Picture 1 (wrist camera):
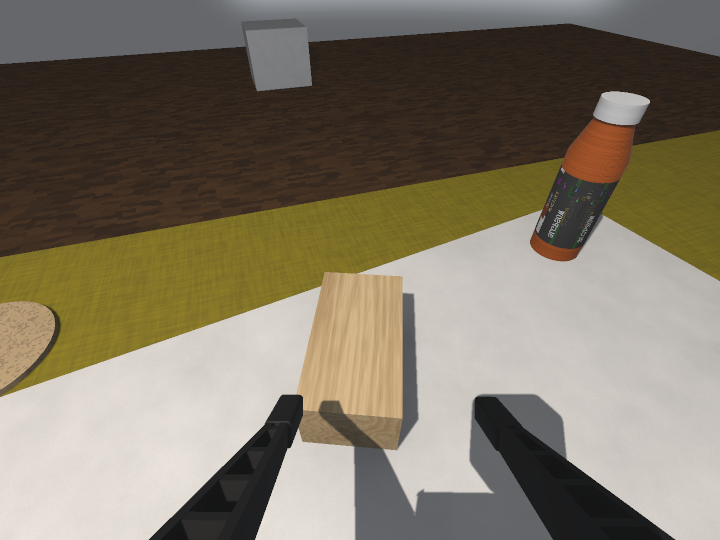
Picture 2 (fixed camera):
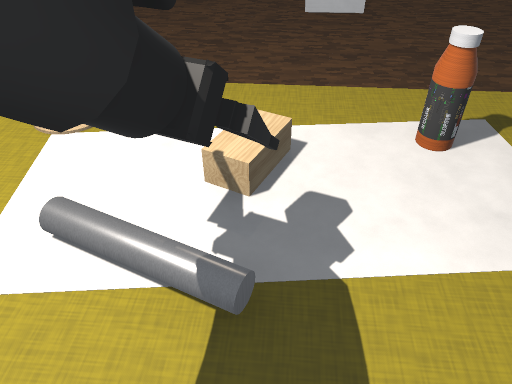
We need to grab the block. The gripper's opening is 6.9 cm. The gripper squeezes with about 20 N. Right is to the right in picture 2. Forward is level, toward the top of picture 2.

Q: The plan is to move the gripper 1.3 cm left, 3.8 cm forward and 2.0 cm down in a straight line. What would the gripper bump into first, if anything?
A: Nothing
